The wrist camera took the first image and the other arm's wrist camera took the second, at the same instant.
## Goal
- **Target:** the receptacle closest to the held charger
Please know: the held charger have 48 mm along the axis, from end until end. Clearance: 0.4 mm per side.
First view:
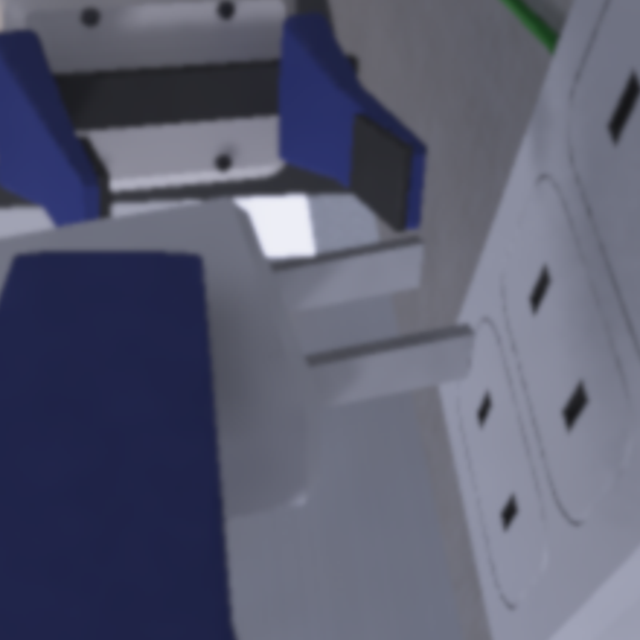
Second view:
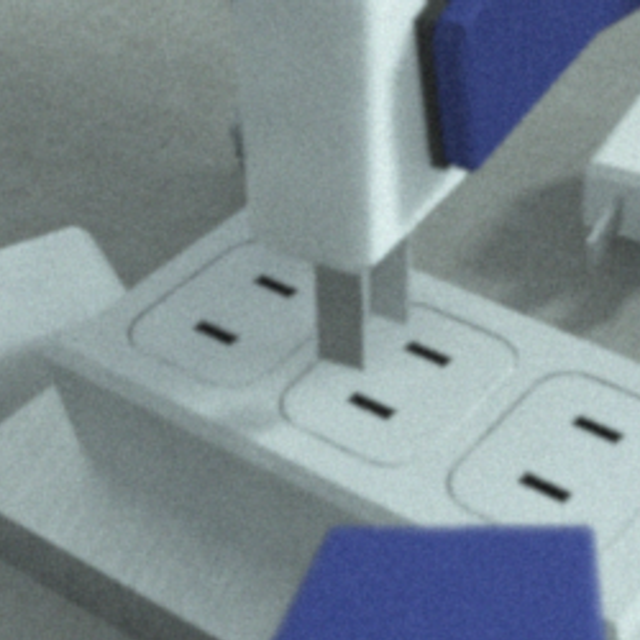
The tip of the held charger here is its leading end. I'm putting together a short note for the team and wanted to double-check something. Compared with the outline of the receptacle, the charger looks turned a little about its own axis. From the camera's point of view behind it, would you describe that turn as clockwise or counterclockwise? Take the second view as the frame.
Counterclockwise

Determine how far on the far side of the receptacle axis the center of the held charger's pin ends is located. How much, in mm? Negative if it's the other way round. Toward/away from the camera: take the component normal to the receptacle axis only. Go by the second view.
-3

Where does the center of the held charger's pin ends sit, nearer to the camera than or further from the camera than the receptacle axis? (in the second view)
nearer

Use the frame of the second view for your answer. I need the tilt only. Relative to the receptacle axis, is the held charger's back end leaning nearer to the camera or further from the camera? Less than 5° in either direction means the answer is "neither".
further

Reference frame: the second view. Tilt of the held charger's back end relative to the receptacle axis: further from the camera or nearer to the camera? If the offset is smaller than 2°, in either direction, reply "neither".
further

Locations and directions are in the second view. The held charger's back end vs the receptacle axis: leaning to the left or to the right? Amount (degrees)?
right, 6.5°

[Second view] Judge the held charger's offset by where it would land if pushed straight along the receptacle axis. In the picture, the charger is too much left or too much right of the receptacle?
Too much left

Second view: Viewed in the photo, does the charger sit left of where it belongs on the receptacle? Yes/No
Yes
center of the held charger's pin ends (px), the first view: (445, 303)
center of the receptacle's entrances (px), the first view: (556, 346)
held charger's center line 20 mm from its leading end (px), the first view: (252, 341)
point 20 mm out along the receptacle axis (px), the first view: (352, 354)
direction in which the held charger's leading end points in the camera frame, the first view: [0.98, -0.17, 0.10]
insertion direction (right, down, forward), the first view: [1.00, -0.04, -0.01]
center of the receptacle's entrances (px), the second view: (400, 379)
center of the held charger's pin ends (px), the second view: (366, 340)
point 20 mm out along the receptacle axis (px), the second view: (384, 255)
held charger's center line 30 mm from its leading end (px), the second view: (362, 106)
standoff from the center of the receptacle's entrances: 10 mm
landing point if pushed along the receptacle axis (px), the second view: (374, 399)
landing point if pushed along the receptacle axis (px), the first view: (544, 299)

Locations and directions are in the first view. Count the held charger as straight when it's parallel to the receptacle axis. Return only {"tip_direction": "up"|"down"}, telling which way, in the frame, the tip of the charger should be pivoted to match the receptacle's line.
{"tip_direction": "down"}

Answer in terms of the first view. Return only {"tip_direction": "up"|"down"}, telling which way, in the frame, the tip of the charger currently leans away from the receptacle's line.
{"tip_direction": "up"}
